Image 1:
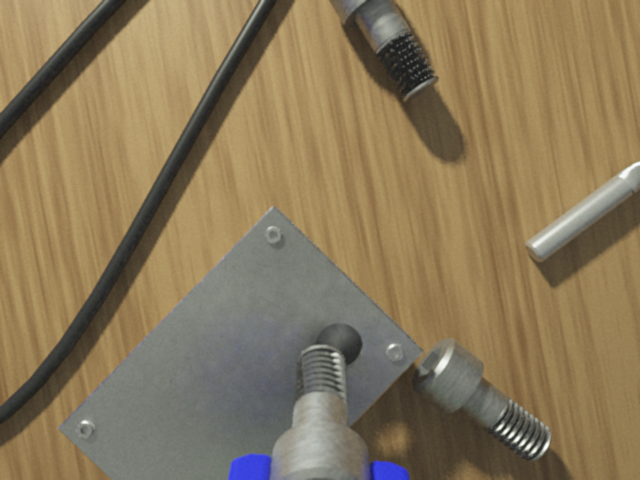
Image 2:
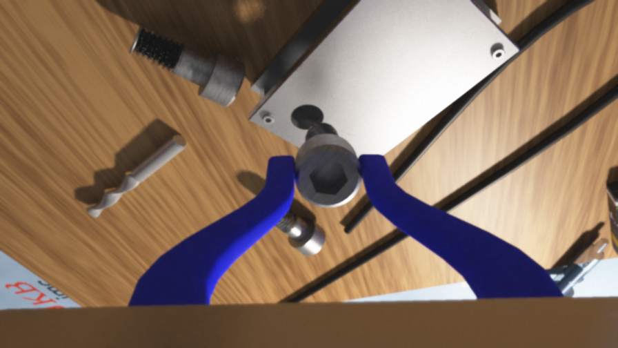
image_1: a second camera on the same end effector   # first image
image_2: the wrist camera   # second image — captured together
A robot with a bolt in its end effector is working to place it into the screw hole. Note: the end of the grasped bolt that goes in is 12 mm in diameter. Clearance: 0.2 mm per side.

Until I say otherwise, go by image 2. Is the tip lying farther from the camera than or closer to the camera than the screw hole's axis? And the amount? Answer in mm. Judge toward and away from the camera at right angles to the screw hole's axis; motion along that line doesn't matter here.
1 mm closer

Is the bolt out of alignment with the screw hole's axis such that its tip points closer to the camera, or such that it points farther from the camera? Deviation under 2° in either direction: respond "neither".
farther

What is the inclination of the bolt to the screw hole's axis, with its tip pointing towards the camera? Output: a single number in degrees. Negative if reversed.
-27.0

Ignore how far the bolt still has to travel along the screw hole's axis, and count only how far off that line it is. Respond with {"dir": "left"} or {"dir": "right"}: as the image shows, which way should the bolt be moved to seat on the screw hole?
{"dir": "left"}

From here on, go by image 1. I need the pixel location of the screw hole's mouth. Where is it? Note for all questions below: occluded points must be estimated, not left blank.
(339, 347)

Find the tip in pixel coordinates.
(321, 363)

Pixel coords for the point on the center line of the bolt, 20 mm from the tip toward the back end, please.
(320, 427)

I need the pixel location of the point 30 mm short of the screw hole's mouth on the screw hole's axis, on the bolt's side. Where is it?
(345, 375)

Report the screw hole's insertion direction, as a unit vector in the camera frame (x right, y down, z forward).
[-0.01, -0.01, 1.00]

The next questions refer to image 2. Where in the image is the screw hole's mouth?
(307, 117)

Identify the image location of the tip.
(321, 138)

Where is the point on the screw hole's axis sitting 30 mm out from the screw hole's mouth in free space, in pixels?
(310, 176)

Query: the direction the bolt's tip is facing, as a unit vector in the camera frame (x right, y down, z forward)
[-0.01, -0.36, 0.93]

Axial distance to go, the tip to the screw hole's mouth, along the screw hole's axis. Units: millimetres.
13 mm

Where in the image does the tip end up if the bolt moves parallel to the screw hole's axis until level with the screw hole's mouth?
(319, 113)

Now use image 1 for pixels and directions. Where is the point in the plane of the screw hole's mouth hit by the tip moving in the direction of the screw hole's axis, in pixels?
(320, 351)
